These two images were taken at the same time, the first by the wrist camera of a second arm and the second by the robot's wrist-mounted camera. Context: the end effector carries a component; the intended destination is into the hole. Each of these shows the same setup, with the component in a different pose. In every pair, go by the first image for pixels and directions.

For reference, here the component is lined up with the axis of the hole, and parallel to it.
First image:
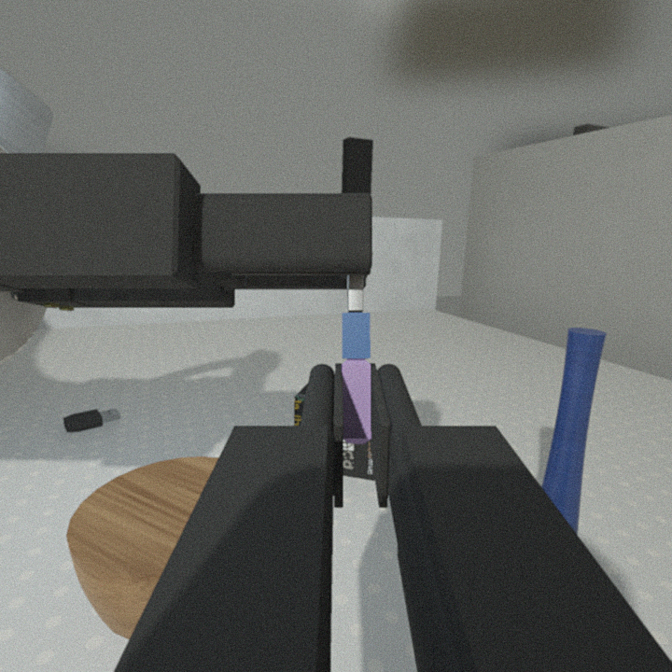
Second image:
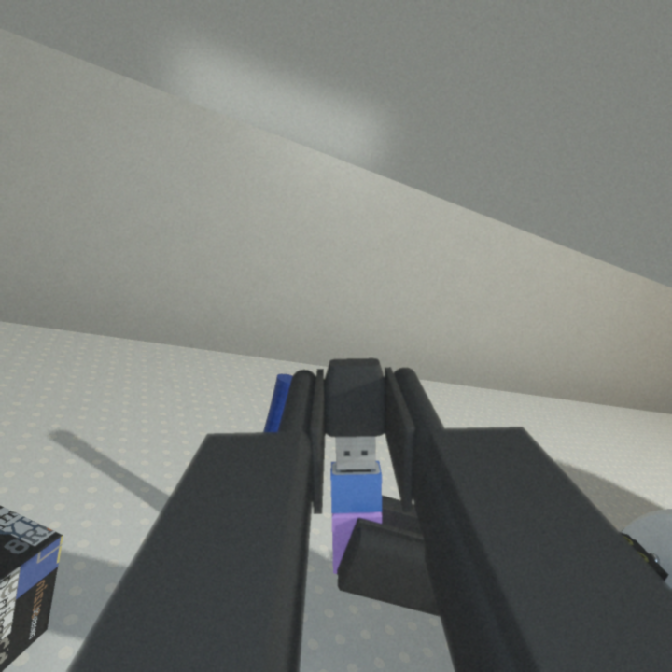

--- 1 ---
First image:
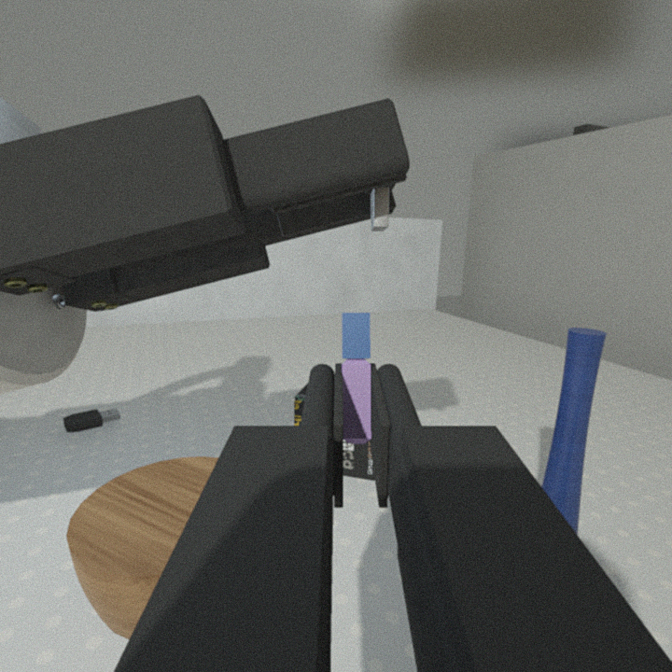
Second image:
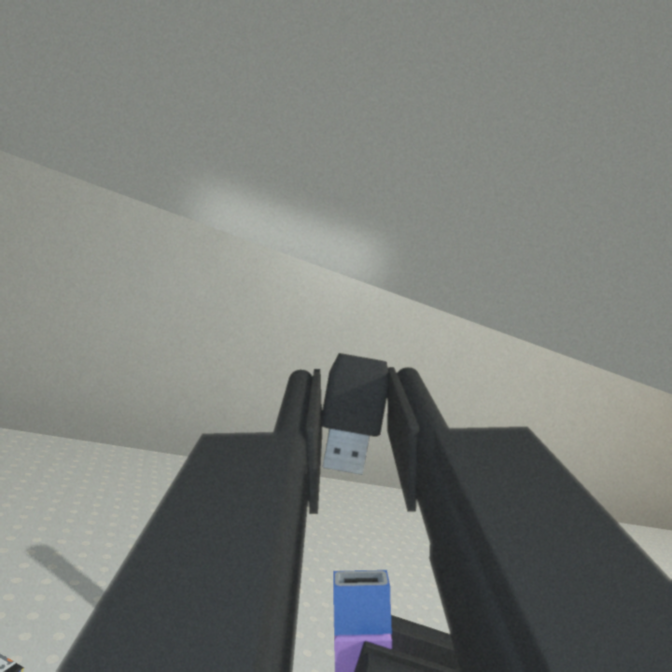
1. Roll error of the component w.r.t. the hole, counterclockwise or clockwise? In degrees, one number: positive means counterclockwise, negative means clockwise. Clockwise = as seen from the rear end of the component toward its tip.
0
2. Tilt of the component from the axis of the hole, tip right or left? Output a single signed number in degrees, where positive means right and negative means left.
0
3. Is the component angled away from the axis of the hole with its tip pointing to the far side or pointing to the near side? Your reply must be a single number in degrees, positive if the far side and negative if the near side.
11
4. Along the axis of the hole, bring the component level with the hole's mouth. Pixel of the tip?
(379,317)
